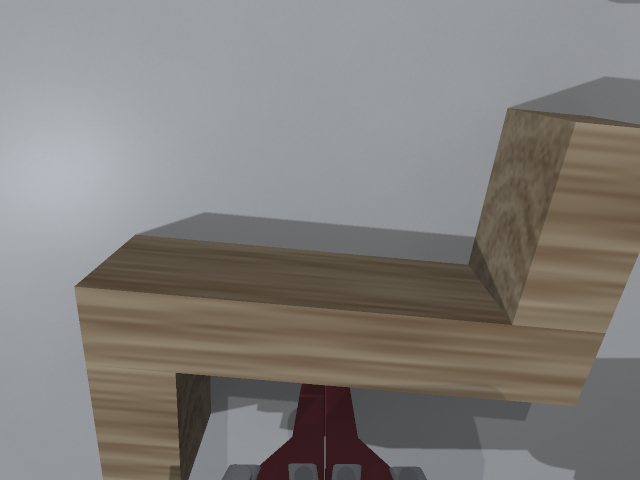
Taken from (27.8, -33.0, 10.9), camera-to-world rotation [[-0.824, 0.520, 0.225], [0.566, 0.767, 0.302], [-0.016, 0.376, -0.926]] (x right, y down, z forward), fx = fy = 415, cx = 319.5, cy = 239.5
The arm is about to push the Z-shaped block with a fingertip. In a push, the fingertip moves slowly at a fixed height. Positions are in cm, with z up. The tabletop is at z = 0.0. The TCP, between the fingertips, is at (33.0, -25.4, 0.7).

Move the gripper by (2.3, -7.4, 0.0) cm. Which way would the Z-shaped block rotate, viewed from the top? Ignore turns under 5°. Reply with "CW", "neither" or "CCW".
CW

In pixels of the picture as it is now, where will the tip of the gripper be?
(101, 246)
